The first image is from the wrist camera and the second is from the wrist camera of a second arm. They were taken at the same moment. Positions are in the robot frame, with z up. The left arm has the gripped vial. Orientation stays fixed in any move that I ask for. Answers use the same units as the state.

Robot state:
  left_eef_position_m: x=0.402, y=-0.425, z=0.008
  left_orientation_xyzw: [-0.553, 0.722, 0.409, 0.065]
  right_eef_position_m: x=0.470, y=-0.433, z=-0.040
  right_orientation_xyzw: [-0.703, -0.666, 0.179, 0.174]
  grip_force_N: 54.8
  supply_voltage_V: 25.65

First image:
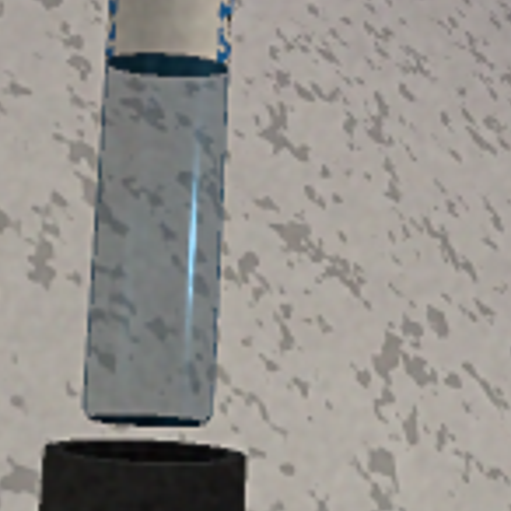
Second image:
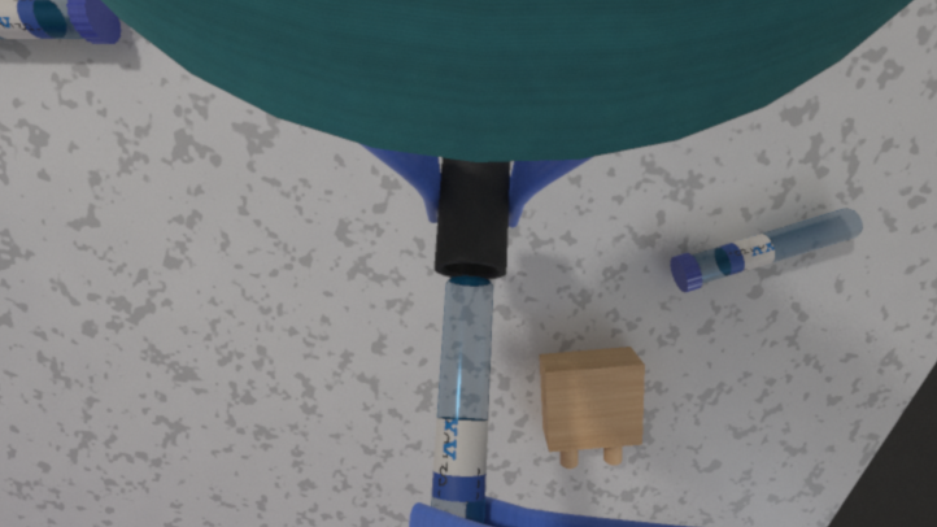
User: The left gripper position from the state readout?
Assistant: x=0.402, y=-0.425, z=0.008
